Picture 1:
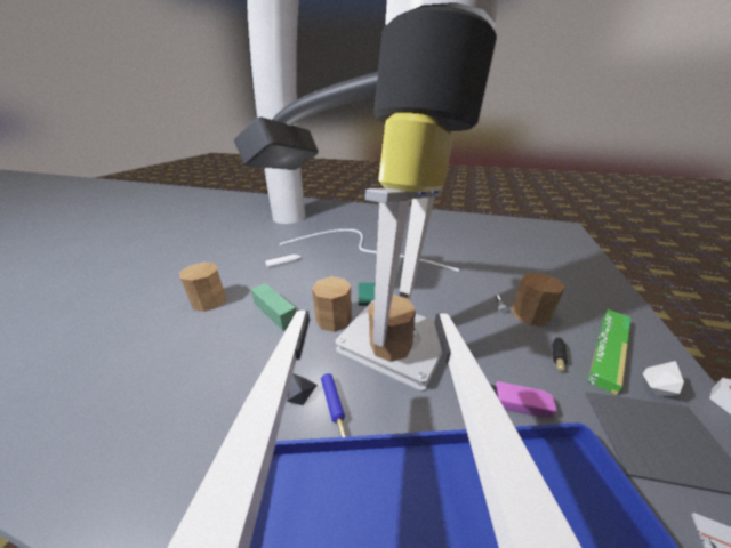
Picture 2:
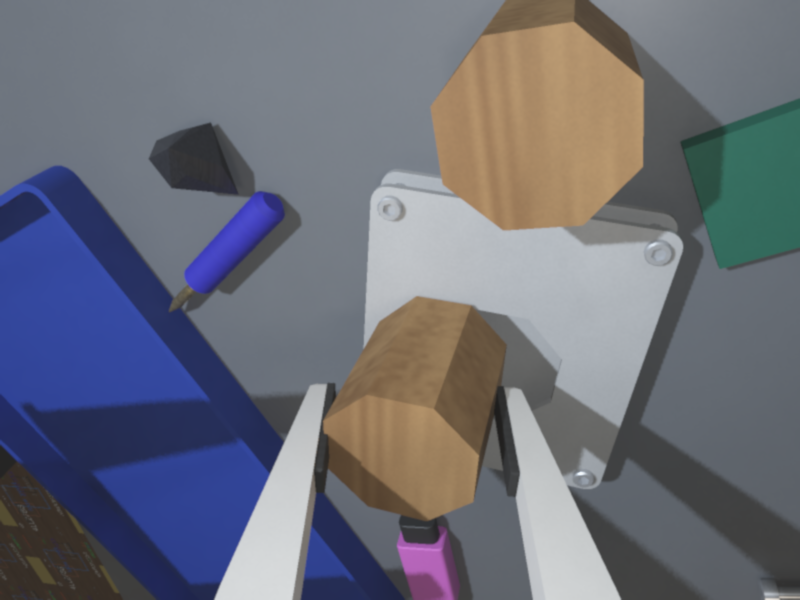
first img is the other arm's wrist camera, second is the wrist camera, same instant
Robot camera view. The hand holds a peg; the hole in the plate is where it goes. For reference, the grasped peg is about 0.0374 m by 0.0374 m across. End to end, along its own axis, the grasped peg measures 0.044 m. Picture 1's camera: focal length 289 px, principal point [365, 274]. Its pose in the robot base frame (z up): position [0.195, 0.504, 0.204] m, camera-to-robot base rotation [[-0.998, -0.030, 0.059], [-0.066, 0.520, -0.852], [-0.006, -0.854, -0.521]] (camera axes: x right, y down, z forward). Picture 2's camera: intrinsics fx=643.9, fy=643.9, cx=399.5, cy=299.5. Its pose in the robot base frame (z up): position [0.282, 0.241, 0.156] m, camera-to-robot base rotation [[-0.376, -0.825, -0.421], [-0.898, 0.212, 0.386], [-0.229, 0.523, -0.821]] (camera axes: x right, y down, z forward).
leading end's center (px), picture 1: [391, 344]
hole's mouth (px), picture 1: [399, 336]
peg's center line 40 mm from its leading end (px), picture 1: [391, 312]
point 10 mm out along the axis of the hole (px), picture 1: [400, 329]
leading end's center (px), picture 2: [440, 354]
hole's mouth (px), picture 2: [489, 368]
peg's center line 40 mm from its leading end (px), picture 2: [402, 450]
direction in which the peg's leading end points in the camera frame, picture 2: [0.28, -0.51, 0.81]
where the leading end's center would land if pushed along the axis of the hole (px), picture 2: [440, 352]
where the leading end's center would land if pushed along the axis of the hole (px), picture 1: [391, 345]

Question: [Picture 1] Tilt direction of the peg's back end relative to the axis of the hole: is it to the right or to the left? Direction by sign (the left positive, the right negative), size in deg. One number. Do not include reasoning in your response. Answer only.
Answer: 1.2

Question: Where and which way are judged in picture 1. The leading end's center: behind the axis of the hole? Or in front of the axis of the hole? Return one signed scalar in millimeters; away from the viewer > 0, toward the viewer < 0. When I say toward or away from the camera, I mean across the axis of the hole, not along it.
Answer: -12.6

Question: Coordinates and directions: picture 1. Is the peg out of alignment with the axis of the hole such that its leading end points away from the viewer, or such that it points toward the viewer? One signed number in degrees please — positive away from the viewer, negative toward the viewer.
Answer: 2.7

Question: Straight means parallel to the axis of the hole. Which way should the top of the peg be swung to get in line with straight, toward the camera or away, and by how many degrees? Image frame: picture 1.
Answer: Away from the camera, 2.7°

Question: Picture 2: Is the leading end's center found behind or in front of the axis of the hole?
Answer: in front

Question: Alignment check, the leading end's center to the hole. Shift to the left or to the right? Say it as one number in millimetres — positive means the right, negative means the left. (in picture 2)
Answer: 14.8

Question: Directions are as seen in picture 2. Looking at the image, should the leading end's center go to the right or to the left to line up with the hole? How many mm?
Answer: right, 14.8 mm
